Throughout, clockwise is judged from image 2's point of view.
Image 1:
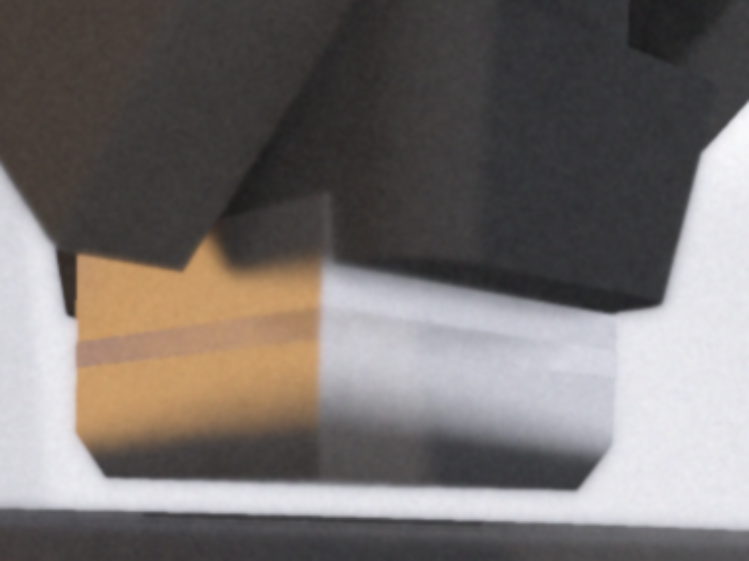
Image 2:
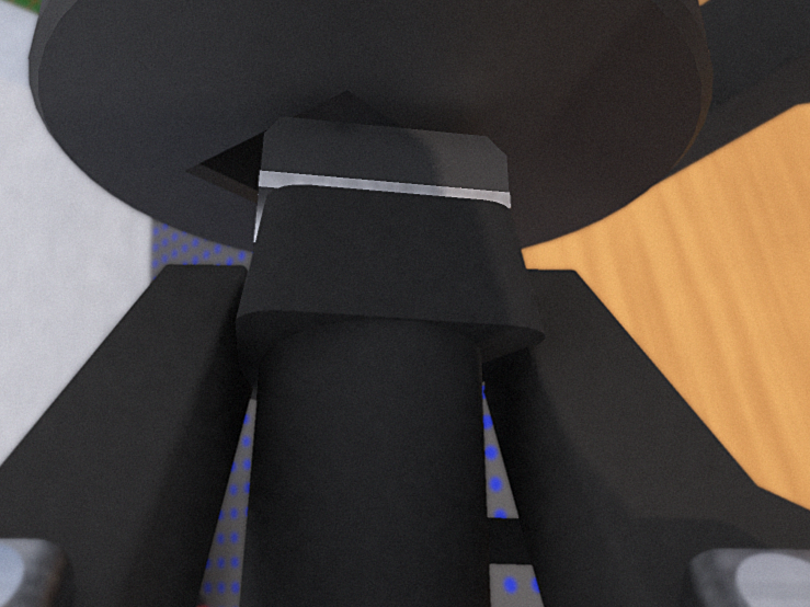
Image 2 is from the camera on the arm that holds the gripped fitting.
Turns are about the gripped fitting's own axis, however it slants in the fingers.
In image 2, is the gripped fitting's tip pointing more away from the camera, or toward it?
Away
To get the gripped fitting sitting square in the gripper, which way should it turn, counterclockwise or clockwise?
Counterclockwise
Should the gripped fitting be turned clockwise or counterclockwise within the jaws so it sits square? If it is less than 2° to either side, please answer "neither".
Counterclockwise
